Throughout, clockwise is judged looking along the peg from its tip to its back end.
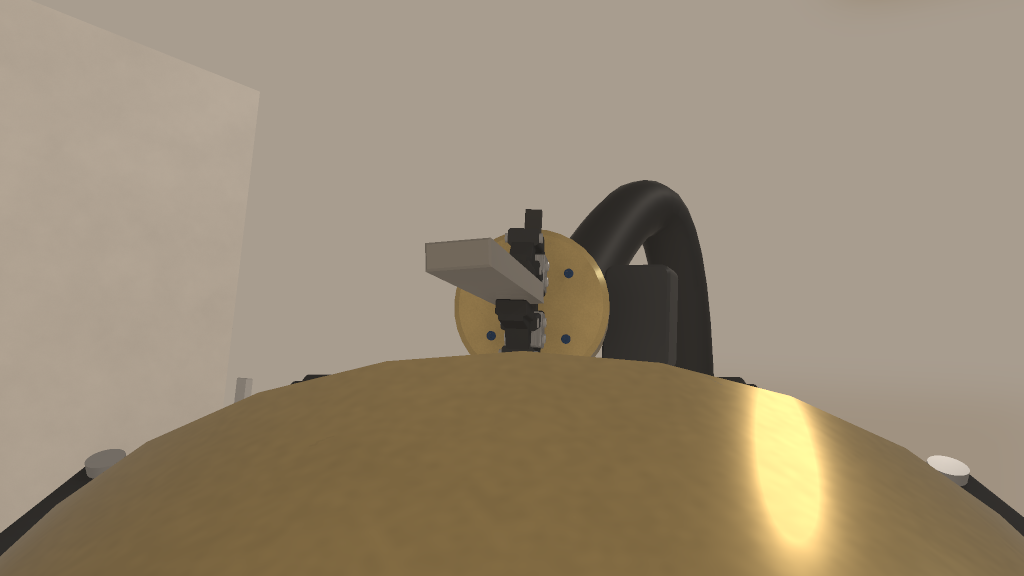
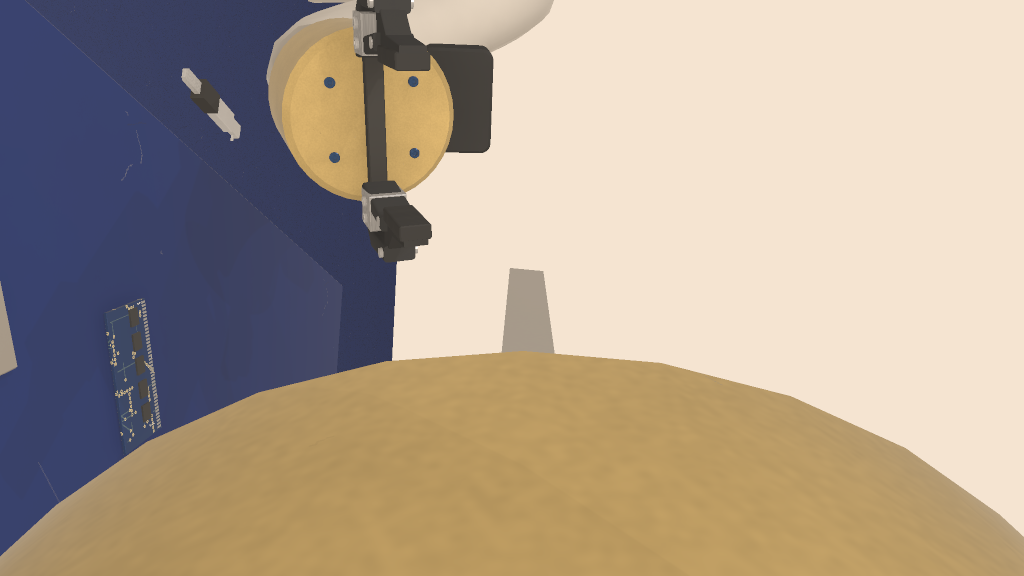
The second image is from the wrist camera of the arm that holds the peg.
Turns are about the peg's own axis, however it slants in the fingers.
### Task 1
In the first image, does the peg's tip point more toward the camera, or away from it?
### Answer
toward
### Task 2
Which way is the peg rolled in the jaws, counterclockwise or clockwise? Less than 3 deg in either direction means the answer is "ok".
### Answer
counterclockwise
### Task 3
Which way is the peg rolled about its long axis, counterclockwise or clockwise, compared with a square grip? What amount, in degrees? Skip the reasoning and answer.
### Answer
counterclockwise, 5 deg
